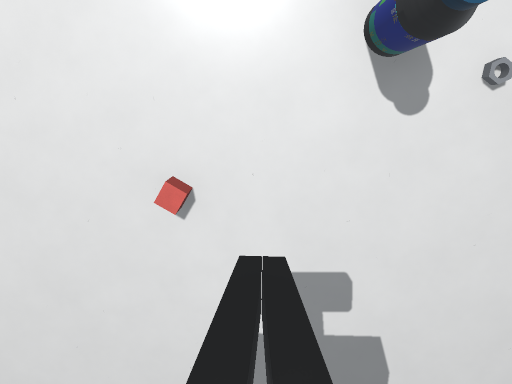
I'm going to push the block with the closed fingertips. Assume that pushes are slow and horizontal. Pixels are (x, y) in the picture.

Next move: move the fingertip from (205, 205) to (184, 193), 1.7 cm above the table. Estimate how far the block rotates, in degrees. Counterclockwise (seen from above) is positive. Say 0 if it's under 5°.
31
